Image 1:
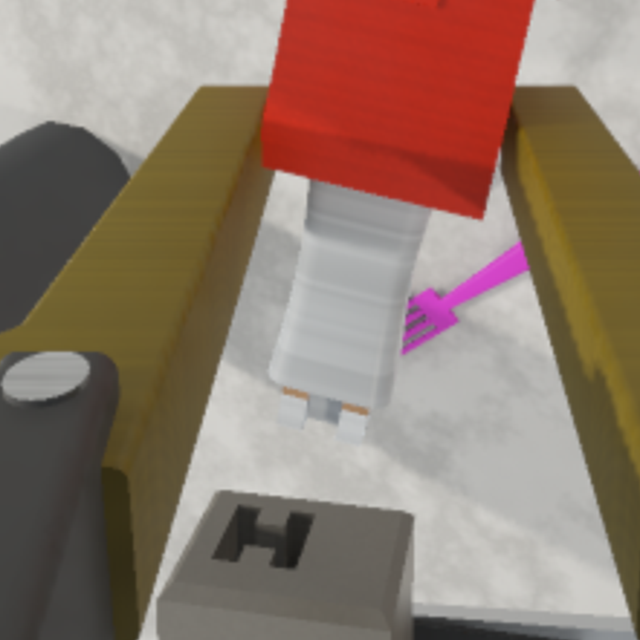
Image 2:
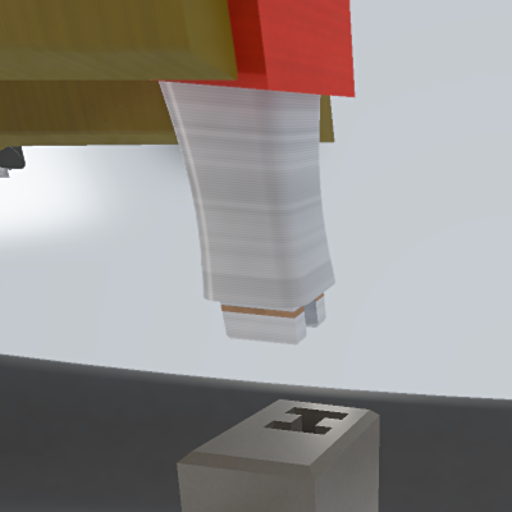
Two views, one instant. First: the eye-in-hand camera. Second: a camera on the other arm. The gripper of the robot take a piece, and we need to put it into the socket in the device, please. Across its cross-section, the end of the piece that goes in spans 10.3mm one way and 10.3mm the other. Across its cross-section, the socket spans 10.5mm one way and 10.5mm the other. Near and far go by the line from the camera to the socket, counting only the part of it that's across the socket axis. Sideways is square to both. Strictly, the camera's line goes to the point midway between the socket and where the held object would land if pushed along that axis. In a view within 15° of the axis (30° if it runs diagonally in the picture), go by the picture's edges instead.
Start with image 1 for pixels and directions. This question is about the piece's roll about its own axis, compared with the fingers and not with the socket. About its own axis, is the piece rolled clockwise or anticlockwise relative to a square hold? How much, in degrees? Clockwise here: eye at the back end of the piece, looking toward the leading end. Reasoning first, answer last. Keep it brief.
Across its leading end, its midline runs from (287, 403) to (365, 423)
Square in the fingers, that would run from (286, 405) to (365, 420)
So it's rolled about 7° clockwise
So: 7° clockwise

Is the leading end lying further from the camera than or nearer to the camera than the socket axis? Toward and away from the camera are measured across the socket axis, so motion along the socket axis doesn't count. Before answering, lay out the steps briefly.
Image 1: leading end at (326, 413), socket at (265, 535)
Image 2: leading end at (279, 329), socket at (308, 420)
Let g be the gap along the axis, d the offset away from image 1's camera, and s the offset to the right in image 1
s ≈ 7.4 mm
In image 1 it looks 12.7 mm out along the axis: 0.81 g + 0.59 d - 0.02 s = 12.7
In image 2 it looks -3.7 mm across the axis (right is positive): 0.98 d - 0.21 s = -3.7
Solving: g = 17.5 mm, d = -2.2 mm
So: nearer

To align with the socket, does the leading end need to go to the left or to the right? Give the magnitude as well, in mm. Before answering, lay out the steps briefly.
Leading end at (326, 413), socket at (265, 535)
Gap along the axis ≈ 17.5 mm
Pushed straight in, it lands at (325, 544)
Its miss has a component of 59.8 px to the right
Scale that way ≈ 8.08 px/mm
Offset = 59.8 / 8.08 = 7.4 mm
So: 7.4 mm left

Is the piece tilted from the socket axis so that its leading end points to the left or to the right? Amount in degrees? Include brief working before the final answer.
Leading end at (326, 413)
30 mm back along its center line: (376, 181)
If it were straight, that would be at (328, 174)
The difference has a component of 47.3 px to the right
At about 8.57 px/mm, that's 47.3 / 8.57 = 5.5 mm
Its back end leans asin(5.5 / 30) = 11° that way, so its leading end points to the left
So: 11° left

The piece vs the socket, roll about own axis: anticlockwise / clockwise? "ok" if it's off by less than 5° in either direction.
ok
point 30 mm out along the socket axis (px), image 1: (265, 309)
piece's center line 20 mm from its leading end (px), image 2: (259, 188)
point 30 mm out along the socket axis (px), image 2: (303, 242)
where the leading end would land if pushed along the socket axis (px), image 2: (284, 436)

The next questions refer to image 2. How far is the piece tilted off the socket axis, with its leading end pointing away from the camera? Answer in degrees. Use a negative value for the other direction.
10

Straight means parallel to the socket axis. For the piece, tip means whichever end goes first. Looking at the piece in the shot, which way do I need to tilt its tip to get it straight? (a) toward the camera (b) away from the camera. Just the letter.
a

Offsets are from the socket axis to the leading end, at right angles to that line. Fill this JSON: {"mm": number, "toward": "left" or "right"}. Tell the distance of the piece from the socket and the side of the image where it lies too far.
{"mm": 3.8, "toward": "left"}

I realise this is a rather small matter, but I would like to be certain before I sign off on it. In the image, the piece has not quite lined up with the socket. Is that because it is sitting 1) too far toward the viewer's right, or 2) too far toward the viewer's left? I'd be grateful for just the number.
2
